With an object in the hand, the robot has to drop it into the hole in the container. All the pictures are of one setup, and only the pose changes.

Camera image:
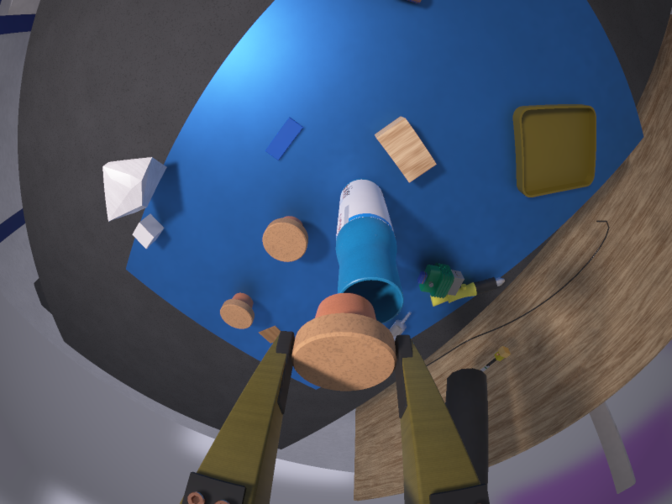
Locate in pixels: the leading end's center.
(345, 314)

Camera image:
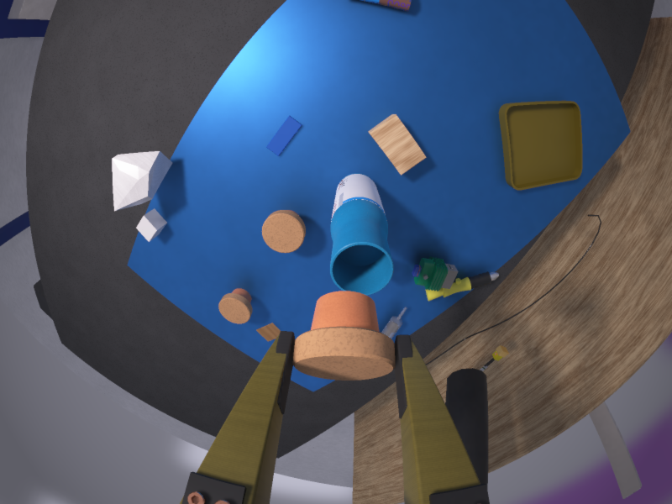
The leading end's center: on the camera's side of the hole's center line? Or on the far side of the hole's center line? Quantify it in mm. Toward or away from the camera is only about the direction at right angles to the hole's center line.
far side, 4.6 mm
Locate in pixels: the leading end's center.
(345, 306)

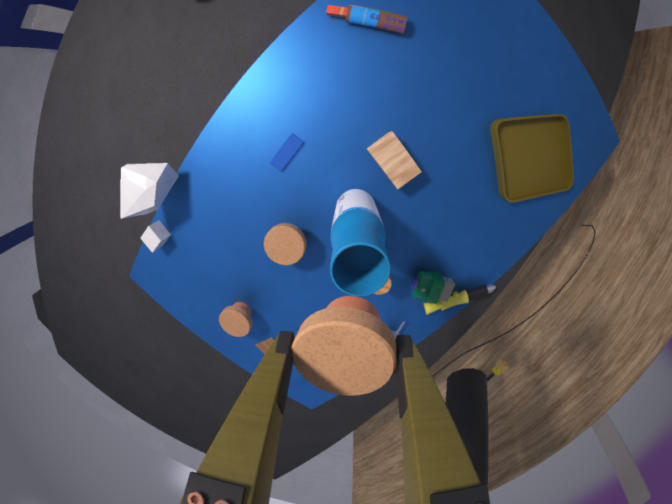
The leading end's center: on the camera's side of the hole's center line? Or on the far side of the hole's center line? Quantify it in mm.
far side, 12.2 mm
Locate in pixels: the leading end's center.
(352, 319)

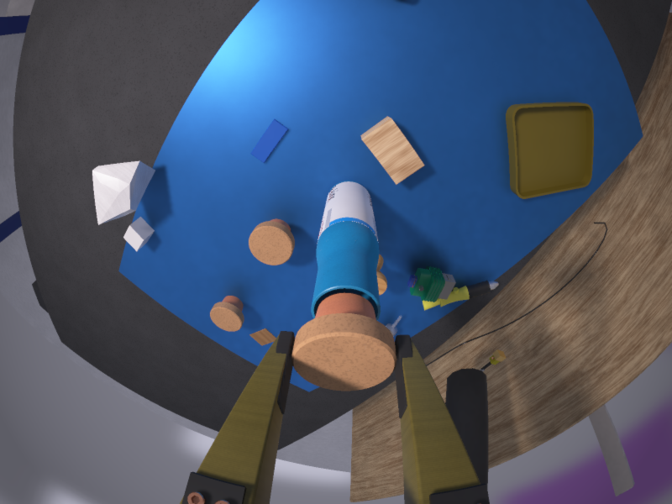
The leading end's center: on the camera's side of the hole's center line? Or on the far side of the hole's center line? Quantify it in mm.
far side, 0.1 mm
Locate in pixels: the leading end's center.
(345, 314)

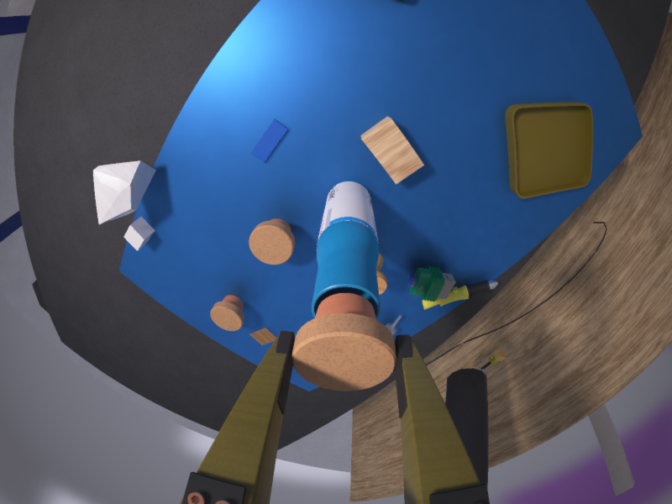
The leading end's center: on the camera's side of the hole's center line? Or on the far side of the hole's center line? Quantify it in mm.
0.0 mm
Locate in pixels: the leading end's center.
(345, 314)

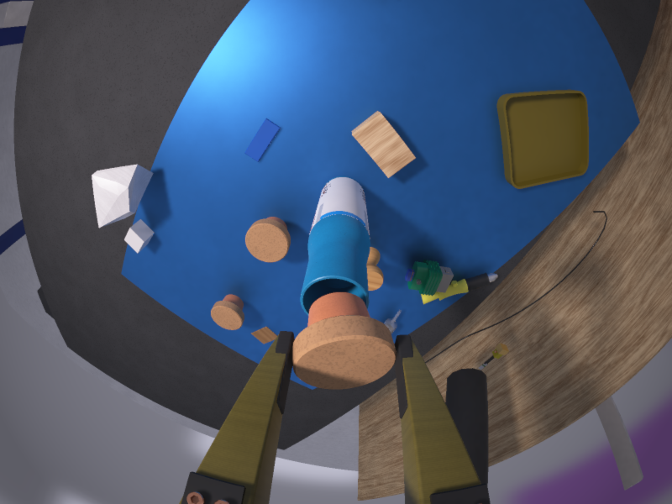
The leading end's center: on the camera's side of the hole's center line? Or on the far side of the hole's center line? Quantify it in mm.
far side, 1.5 mm
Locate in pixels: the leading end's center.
(337, 312)
